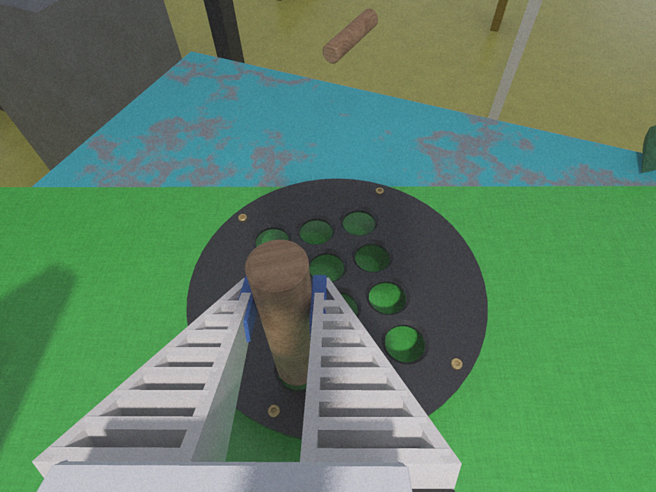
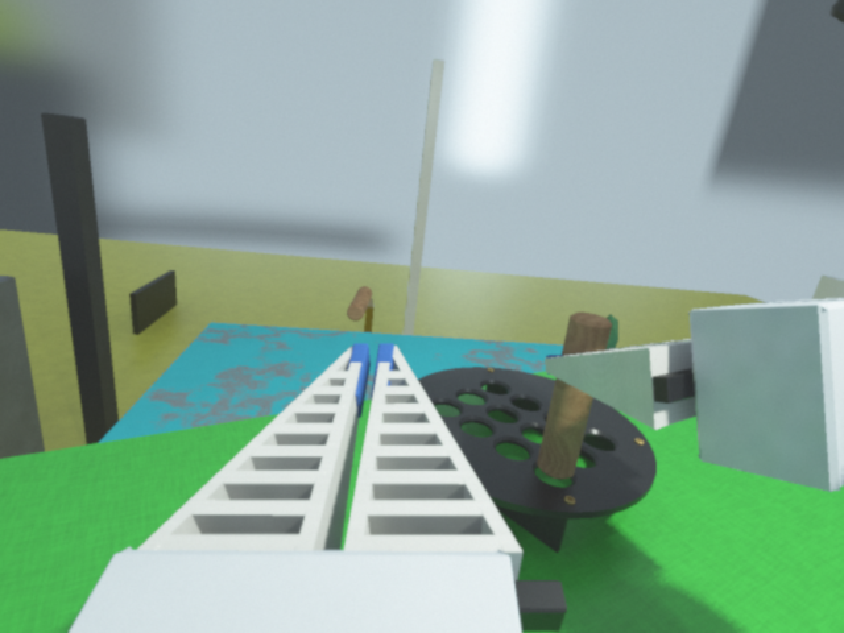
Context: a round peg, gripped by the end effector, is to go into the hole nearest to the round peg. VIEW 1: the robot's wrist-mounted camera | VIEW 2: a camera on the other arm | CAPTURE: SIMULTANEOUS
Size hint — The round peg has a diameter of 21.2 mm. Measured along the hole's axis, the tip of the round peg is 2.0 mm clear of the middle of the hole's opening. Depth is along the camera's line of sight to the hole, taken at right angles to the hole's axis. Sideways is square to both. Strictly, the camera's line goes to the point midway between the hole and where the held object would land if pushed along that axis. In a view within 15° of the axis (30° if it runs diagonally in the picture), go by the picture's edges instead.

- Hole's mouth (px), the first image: [298, 367]
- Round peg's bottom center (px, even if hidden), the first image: [298, 366]
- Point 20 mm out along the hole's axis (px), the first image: [295, 352]
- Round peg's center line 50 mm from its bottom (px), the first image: [288, 322]
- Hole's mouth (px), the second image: [554, 472]
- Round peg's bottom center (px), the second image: [554, 469]
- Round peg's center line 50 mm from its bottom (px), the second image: [573, 393]
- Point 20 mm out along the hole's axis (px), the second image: [561, 443]
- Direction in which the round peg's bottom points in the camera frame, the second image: [-0.11, 0.95, 0.31]
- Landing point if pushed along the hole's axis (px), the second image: [554, 472]
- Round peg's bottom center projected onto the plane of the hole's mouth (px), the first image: [298, 367]
